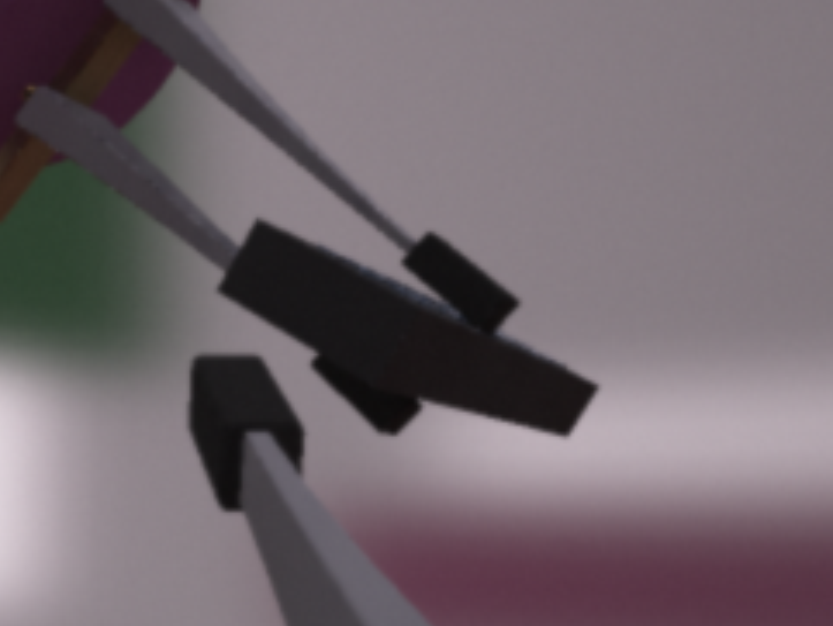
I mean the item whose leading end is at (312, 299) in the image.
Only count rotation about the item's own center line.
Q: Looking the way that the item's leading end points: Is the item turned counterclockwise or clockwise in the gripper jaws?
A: Clockwise
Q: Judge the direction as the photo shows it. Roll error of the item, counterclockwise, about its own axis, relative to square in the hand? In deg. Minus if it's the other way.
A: 11.7
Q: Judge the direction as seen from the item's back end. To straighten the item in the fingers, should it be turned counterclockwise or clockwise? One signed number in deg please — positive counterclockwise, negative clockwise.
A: 11.7
